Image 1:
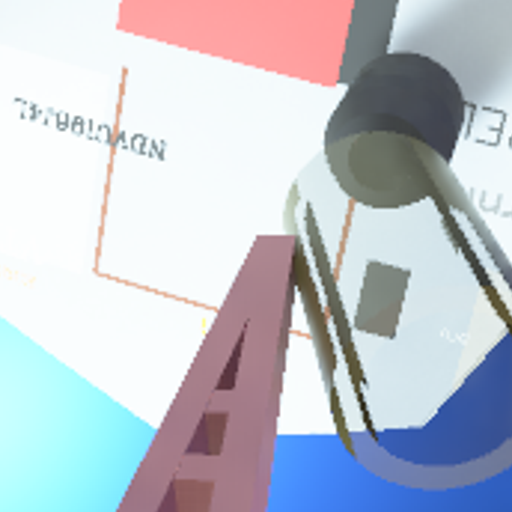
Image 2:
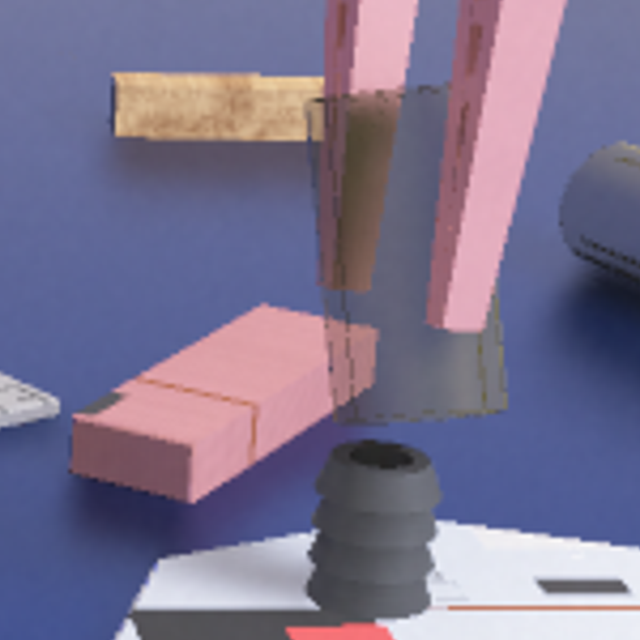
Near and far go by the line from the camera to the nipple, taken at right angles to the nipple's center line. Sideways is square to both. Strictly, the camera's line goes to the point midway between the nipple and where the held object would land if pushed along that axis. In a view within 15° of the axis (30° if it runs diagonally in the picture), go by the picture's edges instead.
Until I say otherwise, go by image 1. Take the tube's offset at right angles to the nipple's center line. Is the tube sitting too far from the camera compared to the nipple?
Yes
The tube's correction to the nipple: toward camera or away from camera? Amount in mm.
Toward camera, 4.6 mm.
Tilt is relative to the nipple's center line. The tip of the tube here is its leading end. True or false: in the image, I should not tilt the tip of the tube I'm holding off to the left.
True
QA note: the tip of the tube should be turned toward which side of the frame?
Right
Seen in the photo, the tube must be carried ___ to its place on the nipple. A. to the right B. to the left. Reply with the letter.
B
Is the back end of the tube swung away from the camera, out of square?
No
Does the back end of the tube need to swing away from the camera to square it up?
Yes
